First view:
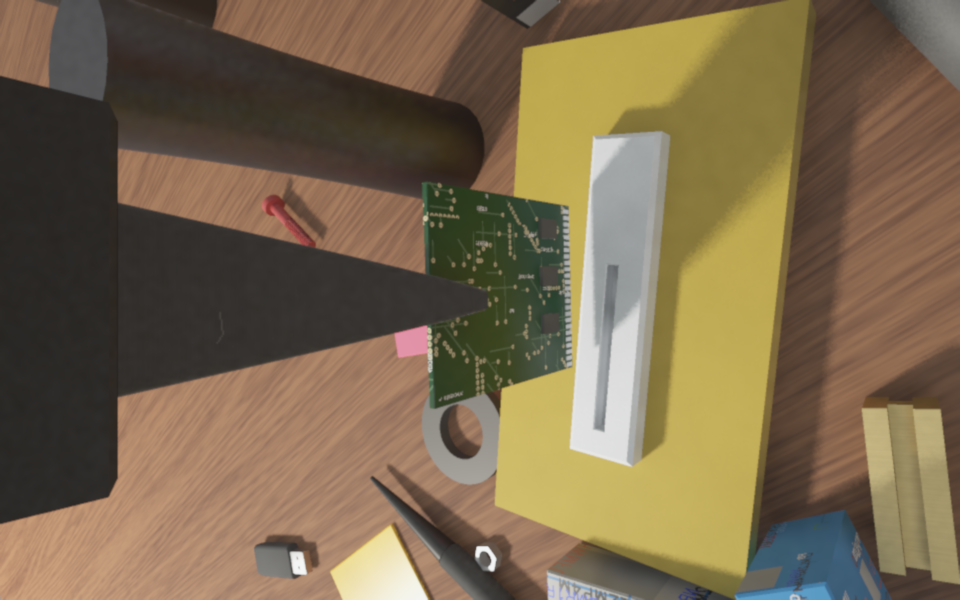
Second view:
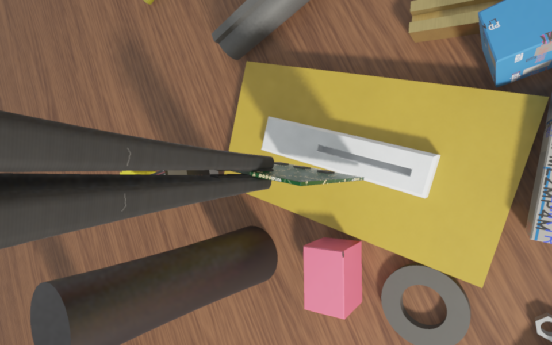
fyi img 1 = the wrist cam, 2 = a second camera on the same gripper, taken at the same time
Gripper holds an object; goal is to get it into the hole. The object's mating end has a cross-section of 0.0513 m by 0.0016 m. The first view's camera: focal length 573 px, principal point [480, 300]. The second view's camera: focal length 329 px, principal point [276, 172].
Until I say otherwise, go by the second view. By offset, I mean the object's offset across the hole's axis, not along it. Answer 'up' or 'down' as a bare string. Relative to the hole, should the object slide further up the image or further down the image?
up

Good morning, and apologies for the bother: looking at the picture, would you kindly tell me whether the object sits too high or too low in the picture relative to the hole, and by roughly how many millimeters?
Too low, by 6.6 mm

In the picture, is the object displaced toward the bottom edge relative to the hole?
Yes

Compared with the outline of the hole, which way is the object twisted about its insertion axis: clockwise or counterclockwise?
It's twisted counterclockwise.

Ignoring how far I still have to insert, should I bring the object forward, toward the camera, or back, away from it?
I should bring it forward.

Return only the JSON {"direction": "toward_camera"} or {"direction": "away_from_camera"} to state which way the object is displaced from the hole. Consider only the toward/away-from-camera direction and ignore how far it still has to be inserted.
{"direction": "away_from_camera"}

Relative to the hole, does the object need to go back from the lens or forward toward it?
Forward toward the lens, 21.1 mm.
